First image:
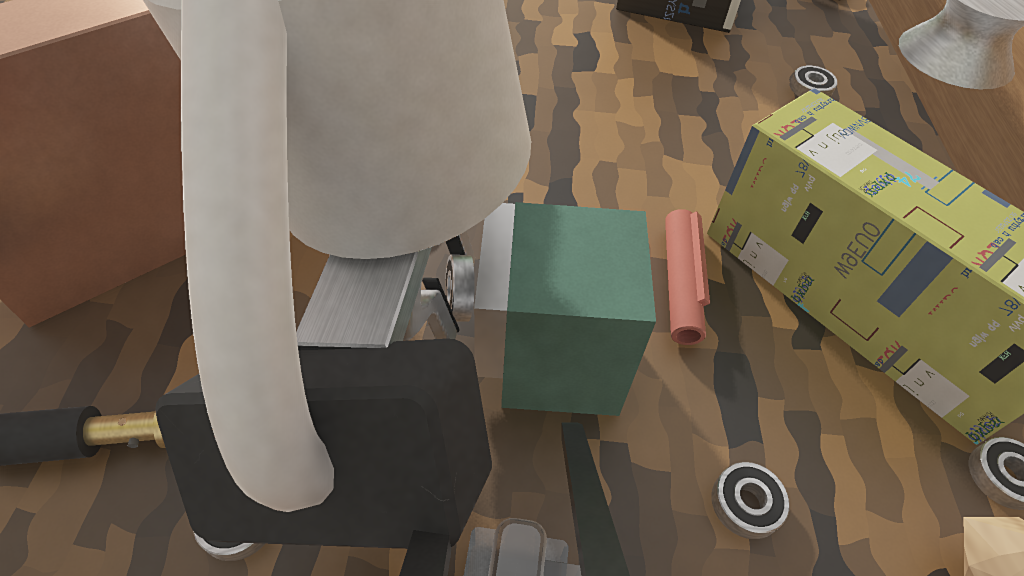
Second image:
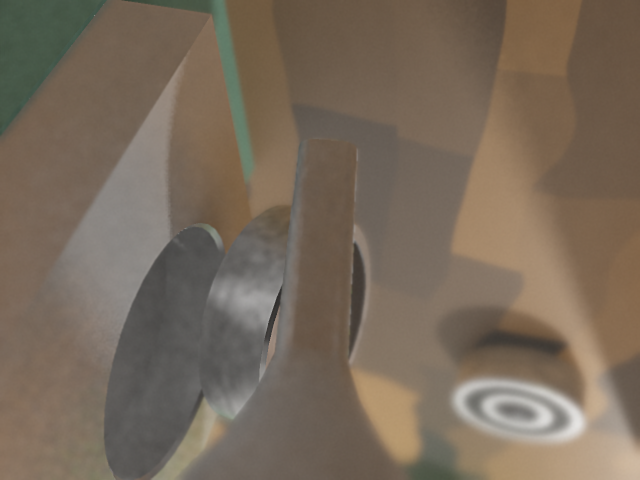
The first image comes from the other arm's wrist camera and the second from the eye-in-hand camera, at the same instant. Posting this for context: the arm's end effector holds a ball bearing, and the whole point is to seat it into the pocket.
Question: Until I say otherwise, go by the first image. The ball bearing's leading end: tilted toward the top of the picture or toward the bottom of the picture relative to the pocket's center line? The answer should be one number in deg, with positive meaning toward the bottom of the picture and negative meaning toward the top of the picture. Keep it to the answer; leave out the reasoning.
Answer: -3
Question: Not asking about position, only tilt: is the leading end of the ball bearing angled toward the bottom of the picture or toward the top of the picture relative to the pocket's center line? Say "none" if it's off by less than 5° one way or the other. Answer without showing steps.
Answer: none
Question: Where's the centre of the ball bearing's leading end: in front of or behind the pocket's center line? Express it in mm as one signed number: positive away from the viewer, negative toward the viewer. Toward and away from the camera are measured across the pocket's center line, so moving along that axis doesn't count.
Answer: 9.3
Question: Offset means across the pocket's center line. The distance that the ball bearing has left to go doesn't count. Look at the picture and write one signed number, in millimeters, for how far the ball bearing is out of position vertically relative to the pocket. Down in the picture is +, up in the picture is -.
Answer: +0.7 mm
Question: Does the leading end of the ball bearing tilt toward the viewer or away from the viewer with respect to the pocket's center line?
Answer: Away
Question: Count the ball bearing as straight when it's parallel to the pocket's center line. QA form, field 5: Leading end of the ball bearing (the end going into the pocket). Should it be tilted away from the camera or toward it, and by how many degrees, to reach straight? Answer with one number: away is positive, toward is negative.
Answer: -13°
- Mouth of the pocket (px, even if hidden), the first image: (481, 286)
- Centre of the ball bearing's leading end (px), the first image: (468, 288)
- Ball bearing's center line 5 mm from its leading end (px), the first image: (451, 287)
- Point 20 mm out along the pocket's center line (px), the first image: (408, 281)
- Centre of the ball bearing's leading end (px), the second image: (265, 311)
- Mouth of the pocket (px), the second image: (176, 352)
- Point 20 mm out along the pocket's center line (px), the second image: (434, 420)
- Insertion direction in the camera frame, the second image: [-0.96, -0.21, 0.21]
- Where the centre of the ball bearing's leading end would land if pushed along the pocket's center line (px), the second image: (224, 301)
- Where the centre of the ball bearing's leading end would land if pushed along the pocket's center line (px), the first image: (482, 289)
